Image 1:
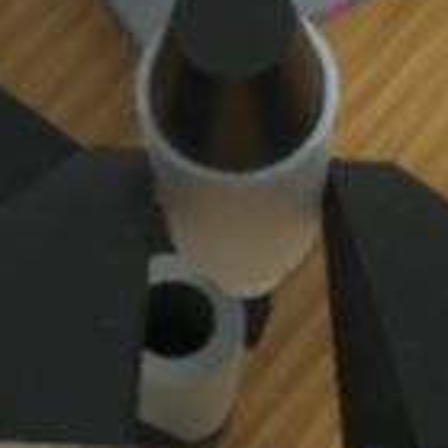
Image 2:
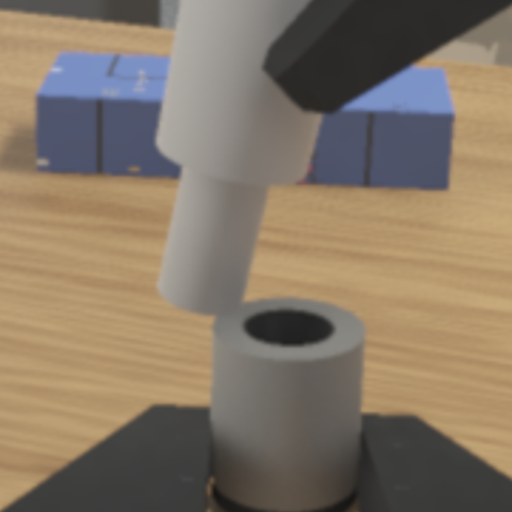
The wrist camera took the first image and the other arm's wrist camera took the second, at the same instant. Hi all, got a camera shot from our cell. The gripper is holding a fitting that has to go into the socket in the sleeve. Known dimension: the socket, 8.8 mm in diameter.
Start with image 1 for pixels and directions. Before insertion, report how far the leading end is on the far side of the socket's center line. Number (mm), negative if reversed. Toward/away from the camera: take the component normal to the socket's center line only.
+7
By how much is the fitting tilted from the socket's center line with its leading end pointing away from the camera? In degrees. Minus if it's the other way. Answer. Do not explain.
+11
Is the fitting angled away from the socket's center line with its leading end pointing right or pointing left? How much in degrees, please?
3° right
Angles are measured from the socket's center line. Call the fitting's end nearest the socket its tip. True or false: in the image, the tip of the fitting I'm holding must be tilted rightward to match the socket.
False
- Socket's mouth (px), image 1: (173, 319)
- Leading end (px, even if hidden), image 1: (245, 258)
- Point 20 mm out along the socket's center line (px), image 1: (178, 225)
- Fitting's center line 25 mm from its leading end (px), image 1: (241, 178)
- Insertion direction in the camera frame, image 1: [-0.02, 0.54, 0.84]
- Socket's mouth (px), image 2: (288, 327)
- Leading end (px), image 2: (199, 297)
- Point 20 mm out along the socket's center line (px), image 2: (295, 125)
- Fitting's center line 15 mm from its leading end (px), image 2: (232, 154)
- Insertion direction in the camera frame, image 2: [-0.02, 0.92, 0.38]
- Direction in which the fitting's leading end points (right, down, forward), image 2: [-0.21, 0.90, 0.39]
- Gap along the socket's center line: 1 mm
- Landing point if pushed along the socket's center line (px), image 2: (199, 305)
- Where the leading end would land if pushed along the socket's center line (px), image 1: (244, 262)
